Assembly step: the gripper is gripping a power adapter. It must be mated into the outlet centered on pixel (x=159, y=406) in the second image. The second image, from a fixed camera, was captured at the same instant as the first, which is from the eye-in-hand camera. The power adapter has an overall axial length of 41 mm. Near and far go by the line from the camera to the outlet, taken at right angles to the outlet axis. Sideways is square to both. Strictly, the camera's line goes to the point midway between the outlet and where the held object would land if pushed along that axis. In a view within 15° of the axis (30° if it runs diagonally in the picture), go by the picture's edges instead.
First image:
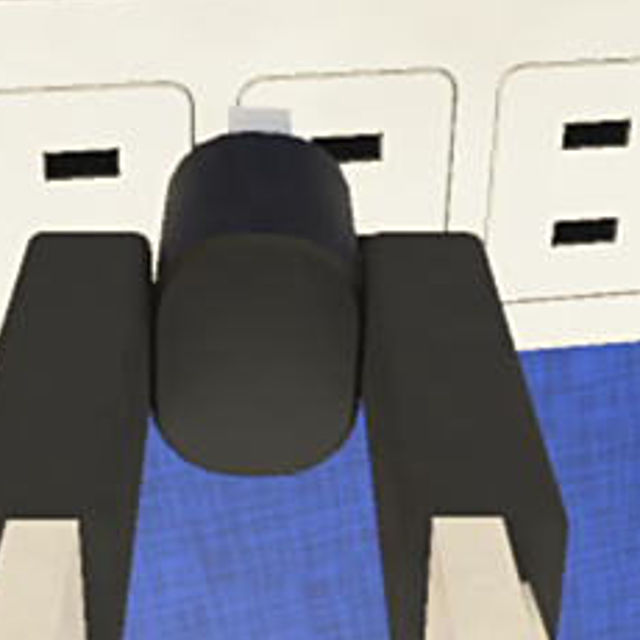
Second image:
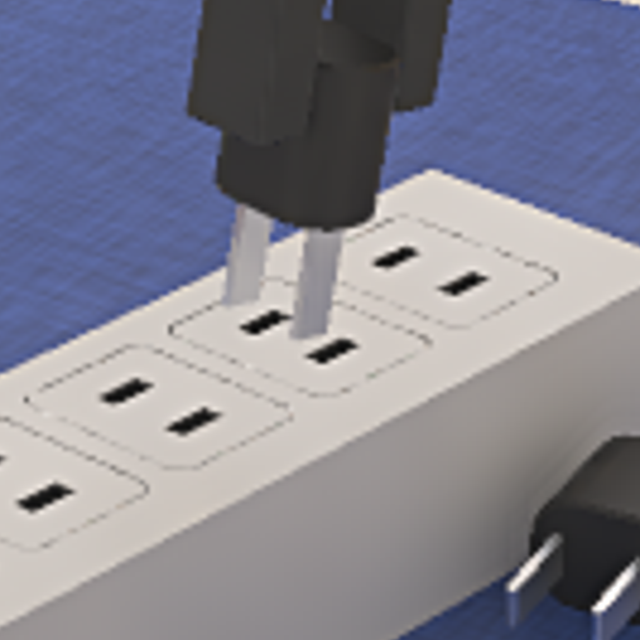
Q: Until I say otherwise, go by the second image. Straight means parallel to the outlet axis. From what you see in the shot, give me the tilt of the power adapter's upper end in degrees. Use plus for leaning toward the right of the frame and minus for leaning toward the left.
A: 8°
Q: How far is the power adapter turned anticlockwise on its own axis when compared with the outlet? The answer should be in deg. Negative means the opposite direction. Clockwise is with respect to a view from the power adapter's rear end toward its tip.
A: -2
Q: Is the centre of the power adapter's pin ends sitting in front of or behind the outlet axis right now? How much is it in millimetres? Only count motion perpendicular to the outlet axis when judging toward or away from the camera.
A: 3 mm behind
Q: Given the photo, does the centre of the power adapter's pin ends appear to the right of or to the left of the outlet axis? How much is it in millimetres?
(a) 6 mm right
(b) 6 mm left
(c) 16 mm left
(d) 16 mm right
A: d
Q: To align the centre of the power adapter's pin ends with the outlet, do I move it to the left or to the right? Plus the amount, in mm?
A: 16 mm left
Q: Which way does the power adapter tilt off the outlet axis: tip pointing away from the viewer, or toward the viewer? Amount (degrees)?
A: 5 degrees toward
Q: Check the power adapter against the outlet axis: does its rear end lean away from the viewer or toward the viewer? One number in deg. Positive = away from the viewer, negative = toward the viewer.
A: 5
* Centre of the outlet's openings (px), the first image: (345, 199)
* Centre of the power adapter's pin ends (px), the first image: (257, 170)
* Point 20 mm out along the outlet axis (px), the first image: (384, 282)
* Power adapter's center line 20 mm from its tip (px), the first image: (257, 252)
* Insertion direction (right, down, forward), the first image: [-0.19, -0.49, 0.85]
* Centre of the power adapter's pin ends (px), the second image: (273, 321)
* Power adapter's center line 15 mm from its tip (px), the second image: (290, 219)
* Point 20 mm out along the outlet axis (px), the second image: (160, 275)
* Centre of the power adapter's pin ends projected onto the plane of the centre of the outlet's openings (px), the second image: (271, 400)
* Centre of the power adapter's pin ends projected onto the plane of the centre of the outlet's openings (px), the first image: (240, 124)
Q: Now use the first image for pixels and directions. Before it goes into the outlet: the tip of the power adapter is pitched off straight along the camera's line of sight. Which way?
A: Away from the lens
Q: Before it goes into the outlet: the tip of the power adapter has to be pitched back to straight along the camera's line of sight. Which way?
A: Toward the lens
